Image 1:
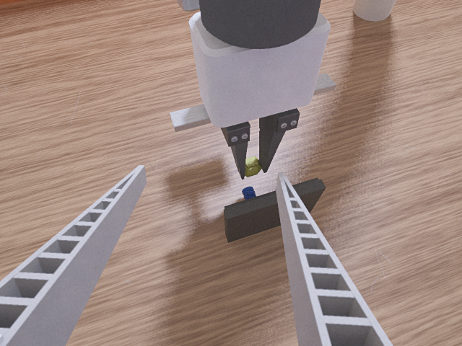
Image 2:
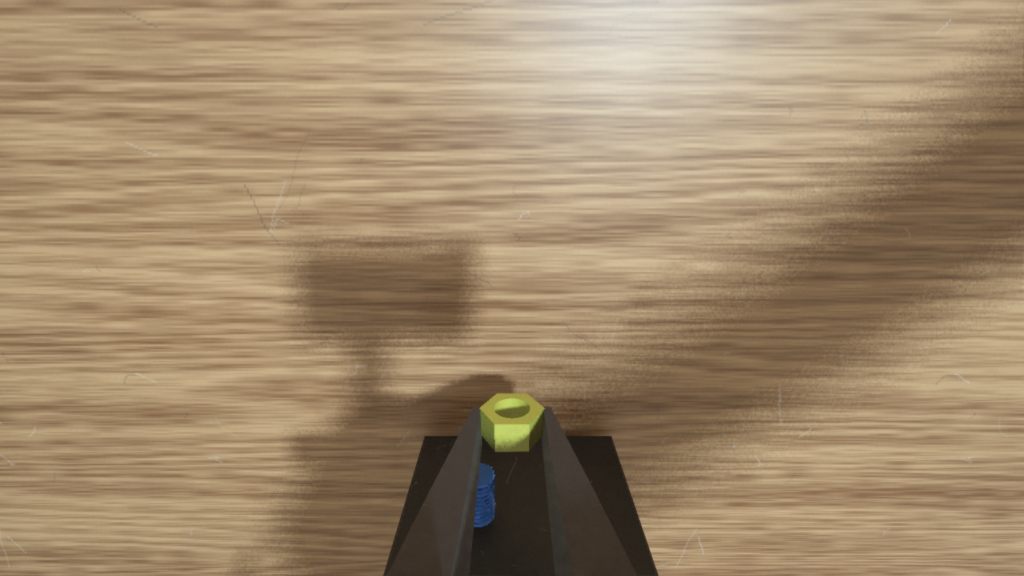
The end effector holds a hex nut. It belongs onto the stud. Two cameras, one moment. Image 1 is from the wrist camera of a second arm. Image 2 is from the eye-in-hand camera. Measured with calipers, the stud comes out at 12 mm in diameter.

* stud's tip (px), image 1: [247, 189]
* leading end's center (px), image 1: [252, 170]
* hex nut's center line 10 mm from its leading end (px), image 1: [249, 163]
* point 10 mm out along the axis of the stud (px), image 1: [243, 180]
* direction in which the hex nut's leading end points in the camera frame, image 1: [0.32, 0.78, -0.54]
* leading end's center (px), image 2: [512, 434]
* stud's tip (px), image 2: [478, 474]
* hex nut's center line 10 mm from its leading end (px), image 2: [512, 408]
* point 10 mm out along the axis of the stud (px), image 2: [477, 452]
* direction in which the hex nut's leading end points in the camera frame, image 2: [0.00, 0.97, 0.25]
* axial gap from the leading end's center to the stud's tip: 17.6 mm
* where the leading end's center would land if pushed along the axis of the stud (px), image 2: [511, 473]
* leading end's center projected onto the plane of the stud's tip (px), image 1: [258, 185]
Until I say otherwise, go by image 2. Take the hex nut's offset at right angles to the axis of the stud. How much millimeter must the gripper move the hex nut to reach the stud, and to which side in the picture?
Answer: 12.1 mm to the left
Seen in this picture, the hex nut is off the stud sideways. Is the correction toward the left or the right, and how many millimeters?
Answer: Toward the left, 12.1 mm
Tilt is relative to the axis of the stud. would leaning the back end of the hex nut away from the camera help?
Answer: no
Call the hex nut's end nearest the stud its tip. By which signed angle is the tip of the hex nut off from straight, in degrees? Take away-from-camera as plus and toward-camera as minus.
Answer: -5°
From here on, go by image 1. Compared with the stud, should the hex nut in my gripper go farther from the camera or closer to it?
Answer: It should go closer to the camera.
